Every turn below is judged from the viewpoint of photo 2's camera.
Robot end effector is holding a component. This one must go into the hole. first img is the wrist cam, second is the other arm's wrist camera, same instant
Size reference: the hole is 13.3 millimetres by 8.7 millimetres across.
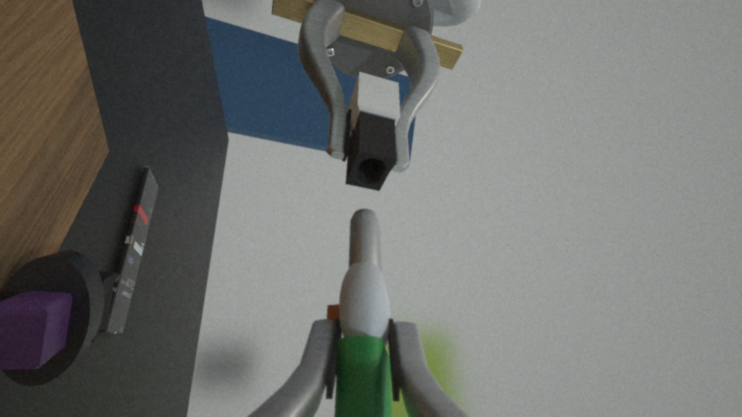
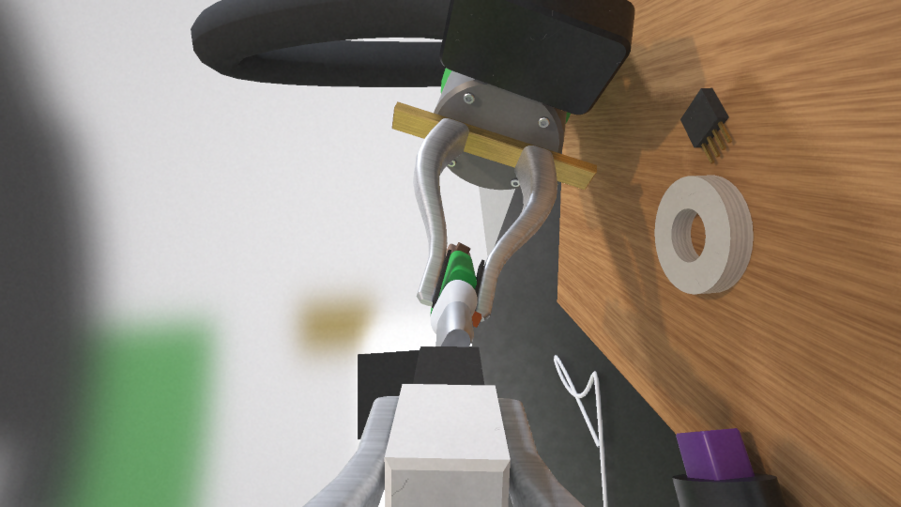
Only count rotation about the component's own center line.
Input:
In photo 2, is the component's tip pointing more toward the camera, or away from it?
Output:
Toward

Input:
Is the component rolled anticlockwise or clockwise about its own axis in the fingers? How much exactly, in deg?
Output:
10.2 deg clockwise
